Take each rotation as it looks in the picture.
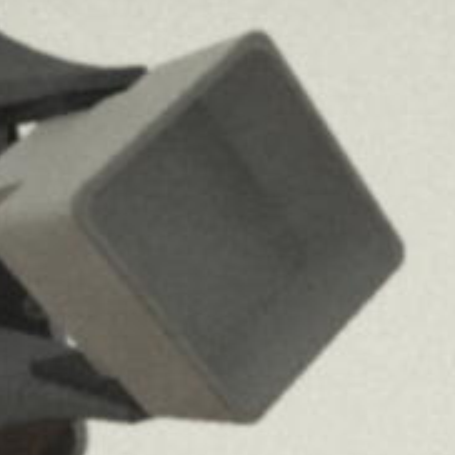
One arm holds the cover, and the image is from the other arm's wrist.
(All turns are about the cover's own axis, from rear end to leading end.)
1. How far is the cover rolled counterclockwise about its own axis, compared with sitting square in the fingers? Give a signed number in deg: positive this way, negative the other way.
29

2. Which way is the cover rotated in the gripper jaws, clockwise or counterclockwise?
Counterclockwise
